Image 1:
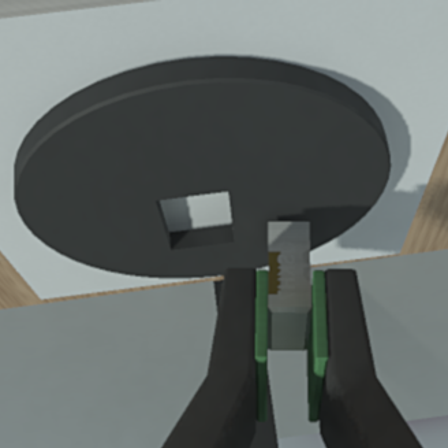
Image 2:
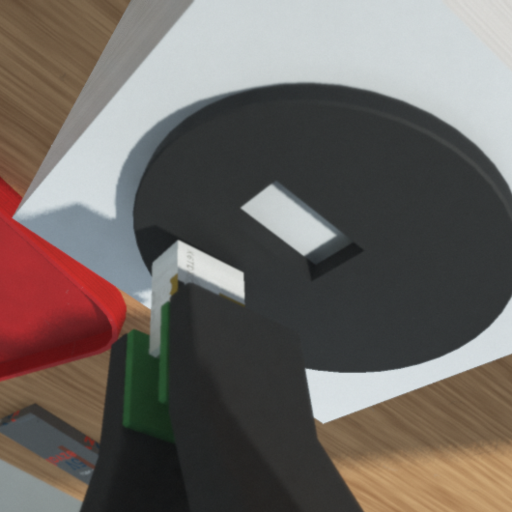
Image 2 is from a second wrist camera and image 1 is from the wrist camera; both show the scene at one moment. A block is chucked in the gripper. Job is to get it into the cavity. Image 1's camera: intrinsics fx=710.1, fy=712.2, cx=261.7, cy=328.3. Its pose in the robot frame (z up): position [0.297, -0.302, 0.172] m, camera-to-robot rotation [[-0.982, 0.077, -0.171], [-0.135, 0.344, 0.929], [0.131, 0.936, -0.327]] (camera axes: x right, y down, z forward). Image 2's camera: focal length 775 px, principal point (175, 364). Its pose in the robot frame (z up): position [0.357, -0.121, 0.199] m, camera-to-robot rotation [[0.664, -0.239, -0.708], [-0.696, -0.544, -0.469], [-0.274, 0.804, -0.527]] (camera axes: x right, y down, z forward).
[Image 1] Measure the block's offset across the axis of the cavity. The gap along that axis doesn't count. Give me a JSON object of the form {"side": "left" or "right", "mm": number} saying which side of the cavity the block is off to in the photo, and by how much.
{"side": "right", "mm": 17}

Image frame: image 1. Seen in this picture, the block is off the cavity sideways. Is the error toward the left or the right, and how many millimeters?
Toward the right, 17 mm
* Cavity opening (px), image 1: (197, 223)
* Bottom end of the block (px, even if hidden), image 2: (198, 264)
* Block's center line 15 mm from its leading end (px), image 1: (288, 307)
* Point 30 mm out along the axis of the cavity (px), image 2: (255, 381)

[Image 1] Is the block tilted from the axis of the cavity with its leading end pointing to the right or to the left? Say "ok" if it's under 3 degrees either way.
Right

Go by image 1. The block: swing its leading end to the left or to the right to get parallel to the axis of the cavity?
Left
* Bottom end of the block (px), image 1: (287, 243)
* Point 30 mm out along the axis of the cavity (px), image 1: (215, 377)
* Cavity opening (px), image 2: (295, 234)

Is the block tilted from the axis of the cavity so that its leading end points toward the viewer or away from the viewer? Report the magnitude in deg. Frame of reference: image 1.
Away, 13 degrees

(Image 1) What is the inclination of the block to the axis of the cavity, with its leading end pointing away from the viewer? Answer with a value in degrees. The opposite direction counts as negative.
13

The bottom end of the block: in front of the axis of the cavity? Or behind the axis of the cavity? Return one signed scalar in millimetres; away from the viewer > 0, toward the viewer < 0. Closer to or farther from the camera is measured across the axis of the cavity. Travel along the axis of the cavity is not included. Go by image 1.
8
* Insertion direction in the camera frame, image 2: [0.27, -0.80, 0.53]

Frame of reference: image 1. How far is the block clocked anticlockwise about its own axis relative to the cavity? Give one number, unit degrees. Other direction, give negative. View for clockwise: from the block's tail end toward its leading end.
-2

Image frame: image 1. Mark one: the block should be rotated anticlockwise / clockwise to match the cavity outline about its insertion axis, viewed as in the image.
anticlockwise
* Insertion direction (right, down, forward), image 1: [-0.13, -0.94, 0.33]
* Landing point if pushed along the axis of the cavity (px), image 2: (202, 252)
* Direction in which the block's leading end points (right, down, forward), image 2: [0.01, -0.85, 0.53]
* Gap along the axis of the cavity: 3 mm
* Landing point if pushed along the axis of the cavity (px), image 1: (285, 230)
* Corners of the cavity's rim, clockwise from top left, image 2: (226, 218), (276, 180), (364, 250), (311, 281)

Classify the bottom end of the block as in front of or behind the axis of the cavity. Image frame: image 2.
Behind

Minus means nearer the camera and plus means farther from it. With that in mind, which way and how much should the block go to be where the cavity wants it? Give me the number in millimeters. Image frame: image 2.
-11 mm
